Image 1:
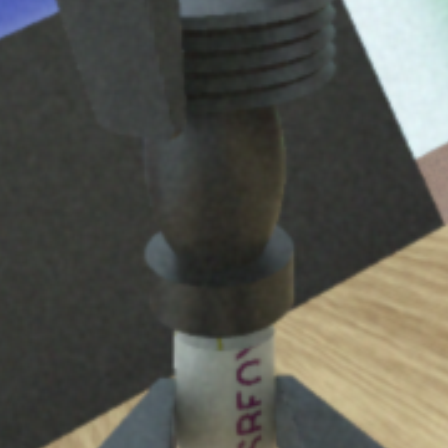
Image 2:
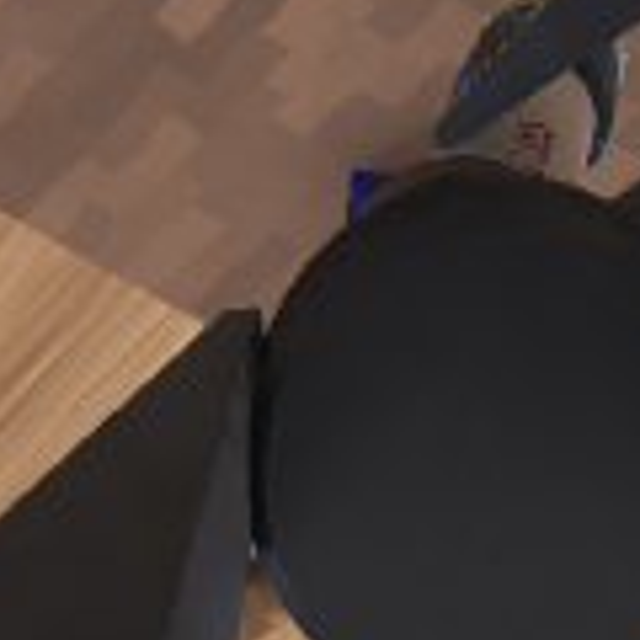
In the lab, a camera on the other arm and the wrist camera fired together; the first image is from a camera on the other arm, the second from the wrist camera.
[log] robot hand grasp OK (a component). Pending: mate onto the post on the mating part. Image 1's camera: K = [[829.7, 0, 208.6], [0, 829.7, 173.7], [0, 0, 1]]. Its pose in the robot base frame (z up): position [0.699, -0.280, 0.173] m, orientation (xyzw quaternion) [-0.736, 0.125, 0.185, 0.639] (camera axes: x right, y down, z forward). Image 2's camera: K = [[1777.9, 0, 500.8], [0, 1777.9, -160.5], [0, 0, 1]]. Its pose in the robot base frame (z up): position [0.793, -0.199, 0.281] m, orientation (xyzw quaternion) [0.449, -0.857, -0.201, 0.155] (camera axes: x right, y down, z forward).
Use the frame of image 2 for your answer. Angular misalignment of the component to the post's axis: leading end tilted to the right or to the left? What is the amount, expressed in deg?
left, 9 deg
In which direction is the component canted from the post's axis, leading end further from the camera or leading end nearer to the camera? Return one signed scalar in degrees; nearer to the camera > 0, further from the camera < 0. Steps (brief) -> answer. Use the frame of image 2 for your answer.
Leading end at (459, 276)
50 mm back along its center line: (498, 435)
If it were straight, that would be at (374, 497)
The difference has a component of 95.7 px nearer to the camera
At about 11.33 px/mm, that's 95.7 / 11.33 = 8.4 mm
Its back end leans asin(8.4 / 50) = 10° that way, so its leading end points further from the camera
Answer: -10
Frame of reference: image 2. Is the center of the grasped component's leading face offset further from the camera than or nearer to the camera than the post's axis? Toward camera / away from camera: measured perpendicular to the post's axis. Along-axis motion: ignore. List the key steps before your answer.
Image 2: leading end at (459, 276), post at (479, 250)
Image 1: leading end at (221, 297), post at (224, 320)
Let g be the gap along the axis, d the offset away from image 2's camera, and s the offset to the right in image 2
s ≈ -1.1 mm
In image 2 it looks 3.4 mm out along the axis: 0.37 g + 0.93 d + 0.01 s = 3.4
In image 1 it looks 4.3 mm out along the axis: 0.93 g + 0.29 d - 0.21 s = 4.3
Solving: g = 3.7 mm, d = 2.2 mm
Answer: further
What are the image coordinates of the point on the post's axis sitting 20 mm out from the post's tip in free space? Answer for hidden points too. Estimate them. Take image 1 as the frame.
(222, 215)
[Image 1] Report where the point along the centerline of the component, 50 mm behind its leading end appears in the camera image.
(207, 34)
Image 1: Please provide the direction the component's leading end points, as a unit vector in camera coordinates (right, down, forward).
[0.05, 0.91, 0.41]
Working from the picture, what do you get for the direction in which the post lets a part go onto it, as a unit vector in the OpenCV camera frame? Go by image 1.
[0.02, 0.98, 0.19]
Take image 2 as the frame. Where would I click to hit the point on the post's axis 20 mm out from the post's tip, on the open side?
(454, 319)
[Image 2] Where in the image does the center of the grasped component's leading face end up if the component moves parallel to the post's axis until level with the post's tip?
(464, 264)
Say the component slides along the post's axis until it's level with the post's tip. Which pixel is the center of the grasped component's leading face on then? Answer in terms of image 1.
(222, 315)
